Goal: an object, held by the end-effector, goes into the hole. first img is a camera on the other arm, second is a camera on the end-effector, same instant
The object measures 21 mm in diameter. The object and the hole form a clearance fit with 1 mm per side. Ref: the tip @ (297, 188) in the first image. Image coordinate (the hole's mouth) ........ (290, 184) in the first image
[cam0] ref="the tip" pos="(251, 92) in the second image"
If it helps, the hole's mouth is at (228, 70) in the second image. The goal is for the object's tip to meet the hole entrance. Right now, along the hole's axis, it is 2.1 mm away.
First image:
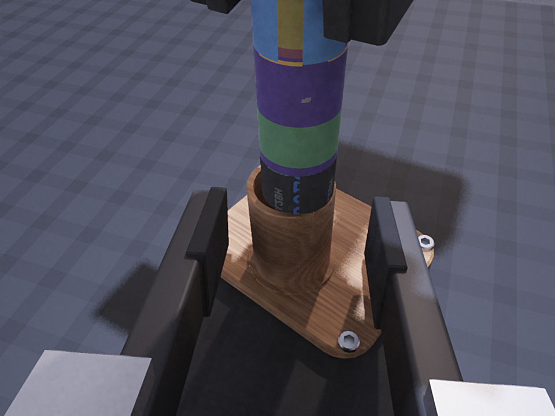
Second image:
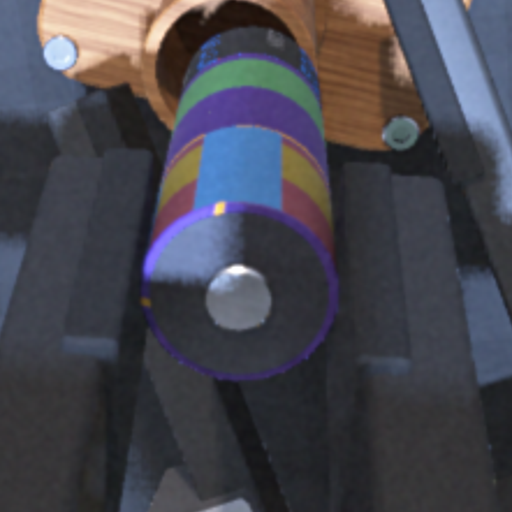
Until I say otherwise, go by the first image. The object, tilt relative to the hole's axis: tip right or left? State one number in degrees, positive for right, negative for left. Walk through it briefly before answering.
Tip at (297, 188)
50 mm back along its center line: (300, 22)
If it were straight, that would be at (297, 21)
The difference has a component of 2.9 px right
At about 4.67 px/mm, that's 2.9 / 4.67 = 0.6 mm
Its rear end leans asin(0.6 / 50) = 1° that way, so its tip points left
So: -1
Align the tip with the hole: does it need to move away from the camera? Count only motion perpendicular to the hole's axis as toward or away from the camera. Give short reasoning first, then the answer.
The first image: tip at (297, 188), hole at (290, 184)
The second image: tip at (251, 92), hole at (228, 70)
Let g be the gap along the axis, d the offset away from the first image's camera, and s the offset to the right in the first image
s ≈ 2.0 mm
In the first image it looks -1.3 mm out along the axis: 0.72 g + 0.69 d - 0.01 s = -1.3
In the second image it looks 2.8 mm out along the axis: 0.29 g - 0.79 d - 0.54 s = 2.8
Solving: g = 2.2 mm, d = -4.1 mm
So: Yes
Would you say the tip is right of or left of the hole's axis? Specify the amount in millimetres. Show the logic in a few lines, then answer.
Tip at (297, 188), hole at (290, 184)
Gap along the axis ≈ 2.1 mm
Pushed straight in, it lands at (297, 194)
Its miss has a component of 6.6 px right
Scale that way ≈ 3.33 px/mm
Offset = 6.6 / 3.33 = 2.0 mm
So: Right, 2.0 mm
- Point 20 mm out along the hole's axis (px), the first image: (290, 131)
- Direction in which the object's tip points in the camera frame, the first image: [0.02, 0.68, 0.73]
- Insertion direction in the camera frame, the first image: [0.03, 0.69, 0.73]
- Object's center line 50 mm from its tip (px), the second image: (243, 220)
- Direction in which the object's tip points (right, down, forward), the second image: [0.07, -0.38, 0.92]
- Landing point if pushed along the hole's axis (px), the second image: (251, 88)
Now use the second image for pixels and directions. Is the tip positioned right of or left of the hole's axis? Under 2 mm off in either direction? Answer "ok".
Right
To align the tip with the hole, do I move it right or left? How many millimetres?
Left, 3.9 mm
